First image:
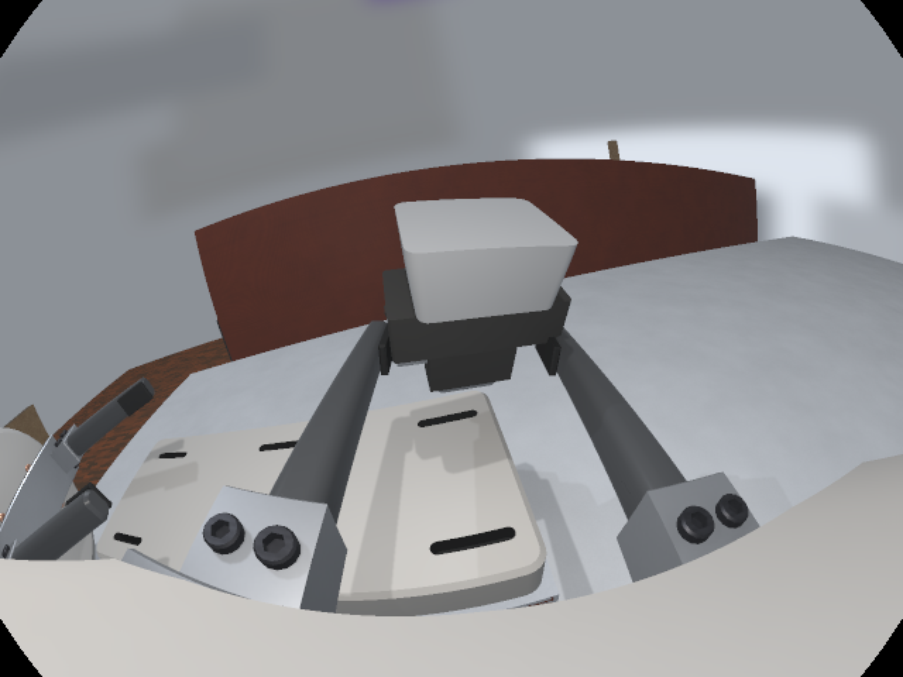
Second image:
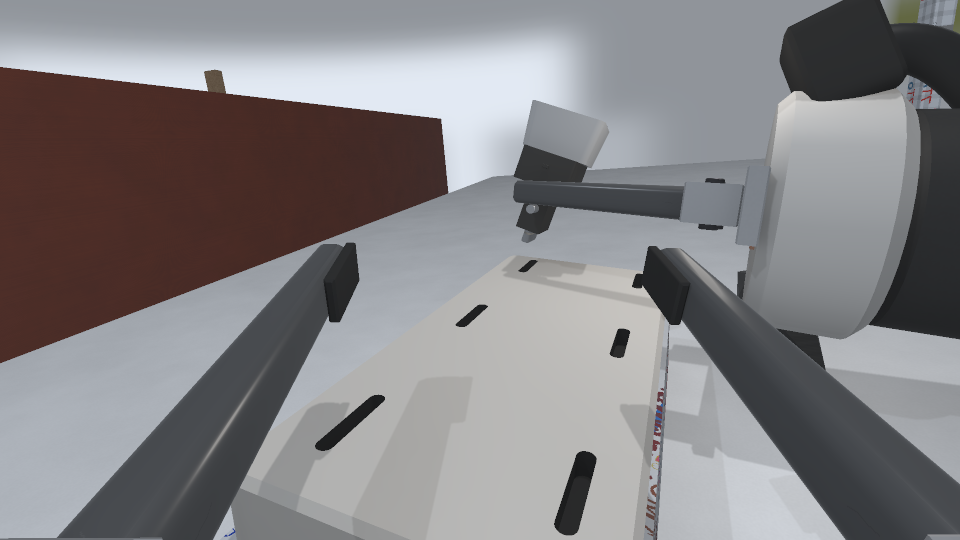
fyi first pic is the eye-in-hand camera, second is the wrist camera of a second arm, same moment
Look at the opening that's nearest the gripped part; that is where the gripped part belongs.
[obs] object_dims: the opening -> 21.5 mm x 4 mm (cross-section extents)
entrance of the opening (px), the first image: (447, 418)
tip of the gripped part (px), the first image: (466, 385)
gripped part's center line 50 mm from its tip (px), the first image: (476, 250)
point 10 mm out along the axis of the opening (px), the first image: (442, 396)
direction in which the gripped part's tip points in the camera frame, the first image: [-0.02, 0.75, 0.66]
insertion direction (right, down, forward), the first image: [0.15, 0.88, 0.46]
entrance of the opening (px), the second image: (528, 265)
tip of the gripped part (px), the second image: (528, 239)
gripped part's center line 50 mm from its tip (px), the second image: (566, 135)
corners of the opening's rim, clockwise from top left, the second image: (517, 271), (530, 259), (538, 260), (525, 272)
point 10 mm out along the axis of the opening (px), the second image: (529, 244)
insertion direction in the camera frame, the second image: [-0.02, 0.95, 0.30]
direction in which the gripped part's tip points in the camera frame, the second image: [-0.31, 0.91, 0.26]
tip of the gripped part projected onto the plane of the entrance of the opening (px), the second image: (527, 260)
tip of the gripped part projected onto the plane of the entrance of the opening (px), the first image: (469, 408)
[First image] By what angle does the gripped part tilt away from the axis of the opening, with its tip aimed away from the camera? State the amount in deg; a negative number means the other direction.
15
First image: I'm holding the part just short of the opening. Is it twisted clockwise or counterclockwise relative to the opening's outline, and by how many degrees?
Counterclockwise, 4 degrees.
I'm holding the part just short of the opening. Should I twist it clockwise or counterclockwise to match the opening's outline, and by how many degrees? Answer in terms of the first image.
Clockwise, 4 degrees.
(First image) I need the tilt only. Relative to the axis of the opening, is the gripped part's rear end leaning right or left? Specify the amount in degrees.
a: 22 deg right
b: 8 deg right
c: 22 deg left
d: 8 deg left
b
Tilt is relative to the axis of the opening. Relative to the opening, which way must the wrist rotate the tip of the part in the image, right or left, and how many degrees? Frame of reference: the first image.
Right, 8 degrees
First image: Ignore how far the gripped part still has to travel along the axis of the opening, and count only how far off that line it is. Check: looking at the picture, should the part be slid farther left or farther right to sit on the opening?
Farther left
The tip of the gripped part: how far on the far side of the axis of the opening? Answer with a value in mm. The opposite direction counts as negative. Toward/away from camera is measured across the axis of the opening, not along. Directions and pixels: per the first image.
3.5
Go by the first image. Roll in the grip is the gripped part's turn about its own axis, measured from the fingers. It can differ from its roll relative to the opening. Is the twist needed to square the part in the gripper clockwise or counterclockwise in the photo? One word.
clockwise
